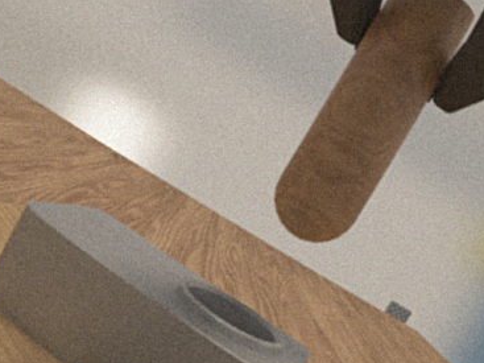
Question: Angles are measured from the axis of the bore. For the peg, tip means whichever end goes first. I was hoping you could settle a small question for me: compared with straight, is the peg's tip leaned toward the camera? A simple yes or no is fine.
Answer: No
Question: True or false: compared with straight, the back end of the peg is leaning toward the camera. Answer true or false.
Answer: true
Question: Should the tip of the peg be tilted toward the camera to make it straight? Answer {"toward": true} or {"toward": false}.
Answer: {"toward": true}
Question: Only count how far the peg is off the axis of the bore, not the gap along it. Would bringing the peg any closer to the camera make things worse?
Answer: No
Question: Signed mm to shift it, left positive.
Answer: 3 mm
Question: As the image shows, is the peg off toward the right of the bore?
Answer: Yes
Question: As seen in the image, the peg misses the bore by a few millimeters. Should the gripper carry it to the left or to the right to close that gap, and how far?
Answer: To the left, 3 mm
